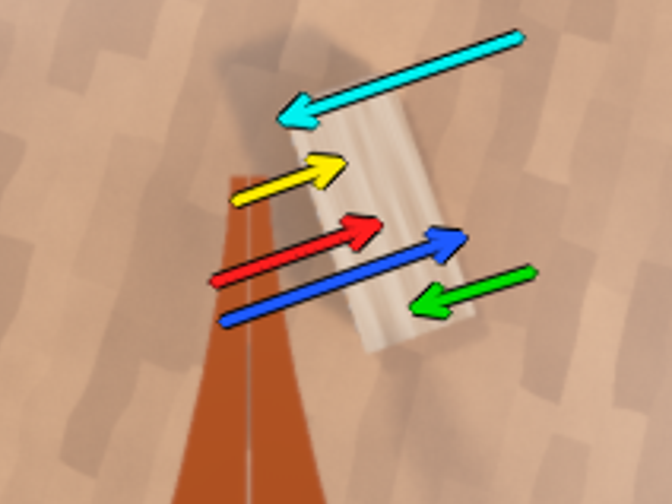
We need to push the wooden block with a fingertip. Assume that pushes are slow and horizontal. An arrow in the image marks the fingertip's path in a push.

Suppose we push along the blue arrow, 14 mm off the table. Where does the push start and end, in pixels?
From (224, 321) to (459, 237)

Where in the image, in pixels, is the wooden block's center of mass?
(372, 204)

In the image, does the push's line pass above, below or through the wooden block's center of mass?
Below it

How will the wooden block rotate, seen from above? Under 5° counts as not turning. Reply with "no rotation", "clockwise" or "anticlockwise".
anticlockwise
